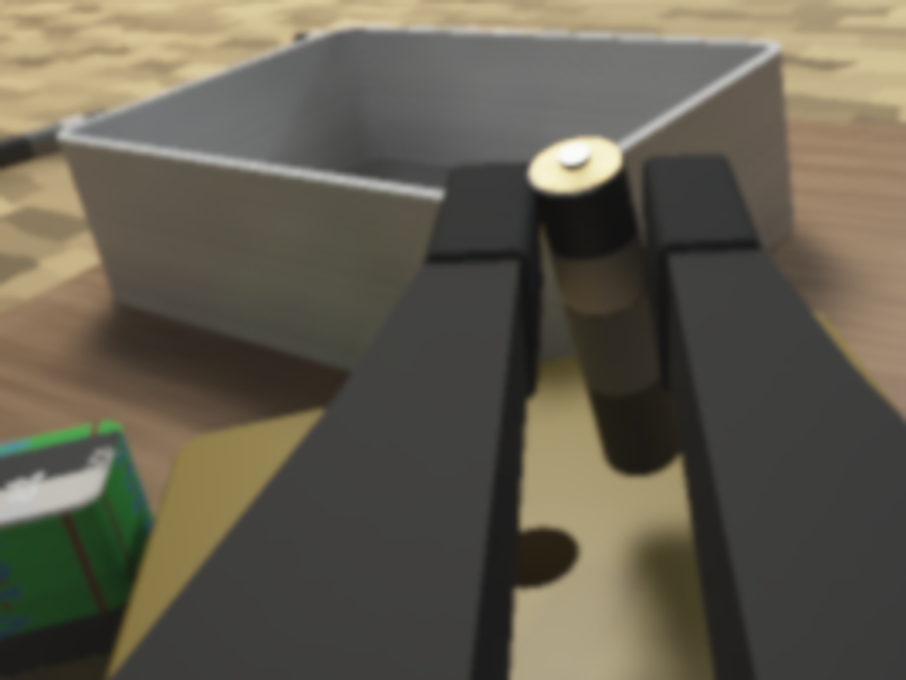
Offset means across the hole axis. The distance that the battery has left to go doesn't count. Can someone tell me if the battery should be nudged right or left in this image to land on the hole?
It should be nudged left.
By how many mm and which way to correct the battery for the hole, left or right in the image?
16.1 mm left
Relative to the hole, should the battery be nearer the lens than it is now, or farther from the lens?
Nearer
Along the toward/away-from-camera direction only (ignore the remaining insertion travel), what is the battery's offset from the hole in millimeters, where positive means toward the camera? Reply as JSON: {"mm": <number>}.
{"mm": -5.3}
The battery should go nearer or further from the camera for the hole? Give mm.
Nearer, 5.3 mm.
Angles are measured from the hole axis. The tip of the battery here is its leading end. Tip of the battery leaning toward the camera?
No
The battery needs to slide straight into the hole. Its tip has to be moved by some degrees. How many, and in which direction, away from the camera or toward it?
11.1 degrees, toward the camera.
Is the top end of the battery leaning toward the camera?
Yes
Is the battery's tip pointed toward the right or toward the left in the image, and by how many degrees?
Toward the right, 4.2°
